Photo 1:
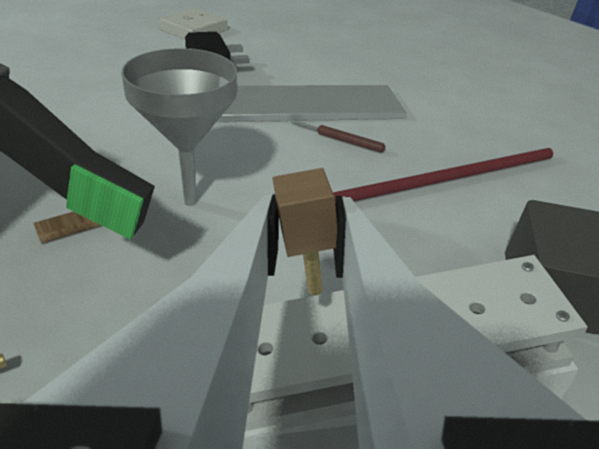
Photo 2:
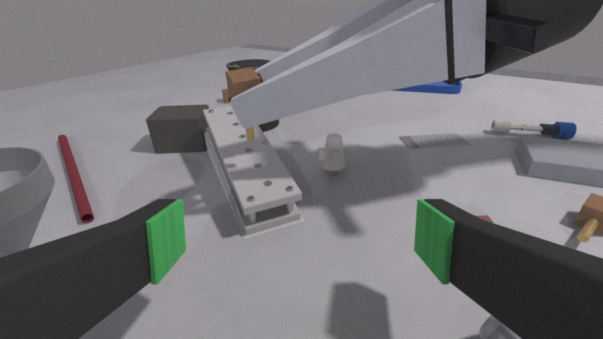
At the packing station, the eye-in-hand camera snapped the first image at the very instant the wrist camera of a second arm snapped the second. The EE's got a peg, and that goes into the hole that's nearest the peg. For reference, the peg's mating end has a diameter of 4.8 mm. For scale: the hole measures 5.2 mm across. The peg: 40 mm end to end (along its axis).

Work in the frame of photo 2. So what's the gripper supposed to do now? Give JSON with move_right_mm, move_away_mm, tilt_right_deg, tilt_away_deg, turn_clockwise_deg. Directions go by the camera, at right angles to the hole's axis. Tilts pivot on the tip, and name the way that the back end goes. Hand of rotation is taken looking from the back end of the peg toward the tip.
{"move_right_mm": 3.2, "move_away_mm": 0.4, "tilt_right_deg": 3, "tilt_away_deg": 2, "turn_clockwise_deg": 0}
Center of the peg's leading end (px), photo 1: (315, 289)
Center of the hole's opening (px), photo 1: (319, 337)
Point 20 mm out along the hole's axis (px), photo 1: (316, 298)
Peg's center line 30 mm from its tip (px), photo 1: (305, 214)
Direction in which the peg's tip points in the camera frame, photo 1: [0.11, 0.78, 0.61]
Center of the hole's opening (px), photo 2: (257, 165)
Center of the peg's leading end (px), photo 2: (250, 138)
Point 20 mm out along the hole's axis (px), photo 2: (256, 138)
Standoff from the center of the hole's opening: 20 mm
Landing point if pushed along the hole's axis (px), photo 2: (252, 165)
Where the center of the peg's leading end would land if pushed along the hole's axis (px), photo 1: (319, 329)
